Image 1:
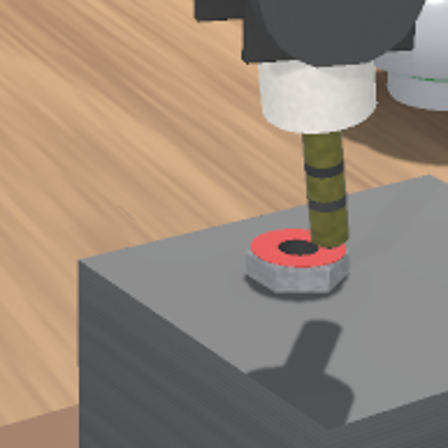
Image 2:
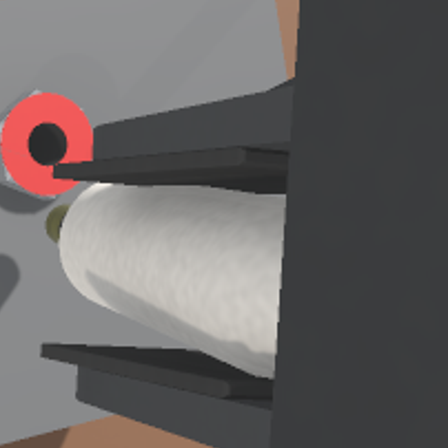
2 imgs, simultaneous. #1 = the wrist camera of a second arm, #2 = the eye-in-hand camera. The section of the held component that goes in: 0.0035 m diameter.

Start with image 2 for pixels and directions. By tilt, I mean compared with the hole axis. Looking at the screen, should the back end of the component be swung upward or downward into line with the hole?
upward

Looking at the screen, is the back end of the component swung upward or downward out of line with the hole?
downward

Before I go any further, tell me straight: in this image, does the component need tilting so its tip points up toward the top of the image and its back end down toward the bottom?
No

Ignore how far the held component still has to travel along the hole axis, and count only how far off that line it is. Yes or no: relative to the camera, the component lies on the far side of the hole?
No

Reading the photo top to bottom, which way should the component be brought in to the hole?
Toward the top

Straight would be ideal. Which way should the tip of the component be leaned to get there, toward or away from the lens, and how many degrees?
Toward the lens, 10°

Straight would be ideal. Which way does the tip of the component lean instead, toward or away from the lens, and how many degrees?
Away from the lens, 10°
